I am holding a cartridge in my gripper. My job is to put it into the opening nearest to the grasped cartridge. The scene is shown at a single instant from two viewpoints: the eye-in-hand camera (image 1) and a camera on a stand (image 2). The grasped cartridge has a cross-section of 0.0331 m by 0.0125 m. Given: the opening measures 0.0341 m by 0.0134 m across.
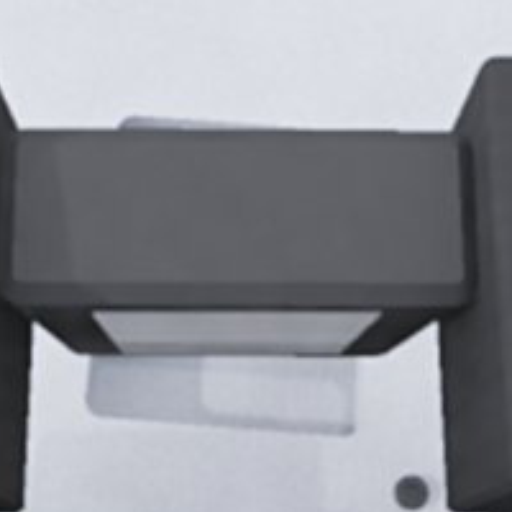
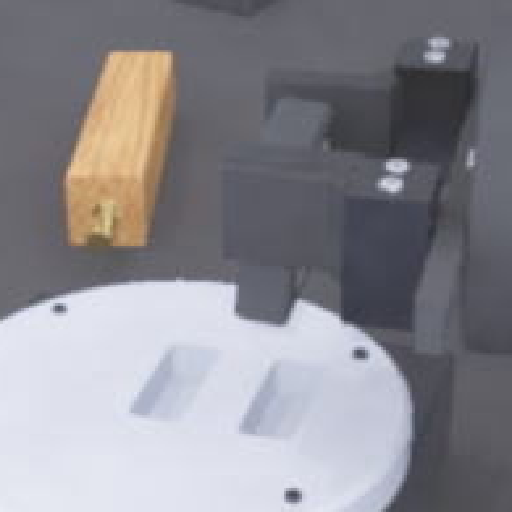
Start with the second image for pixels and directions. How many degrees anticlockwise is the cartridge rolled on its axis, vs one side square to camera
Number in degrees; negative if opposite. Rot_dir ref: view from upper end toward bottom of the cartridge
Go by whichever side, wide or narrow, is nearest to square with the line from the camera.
-8

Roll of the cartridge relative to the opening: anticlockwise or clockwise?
Anticlockwise

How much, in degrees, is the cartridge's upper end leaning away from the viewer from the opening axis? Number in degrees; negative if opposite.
0
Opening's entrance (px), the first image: (225, 372)
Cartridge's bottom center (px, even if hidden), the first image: (230, 296)
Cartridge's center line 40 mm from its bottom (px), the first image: (238, 213)
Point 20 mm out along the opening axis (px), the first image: (224, 338)
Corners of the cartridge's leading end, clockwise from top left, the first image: (82, 248), (378, 249), (380, 344), (79, 343)
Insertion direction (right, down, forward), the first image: [0.00, 0.31, 0.95]
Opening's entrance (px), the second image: (283, 398)
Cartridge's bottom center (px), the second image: (273, 290)
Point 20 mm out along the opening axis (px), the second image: (284, 324)
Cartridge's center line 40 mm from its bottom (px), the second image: (293, 130)
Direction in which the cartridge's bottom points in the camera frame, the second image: [-0.08, 0.84, 0.54]
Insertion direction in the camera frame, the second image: [0.02, 0.85, 0.53]
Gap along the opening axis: 28.3 mm
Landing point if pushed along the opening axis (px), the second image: (273, 395)
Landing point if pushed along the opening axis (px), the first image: (231, 351)
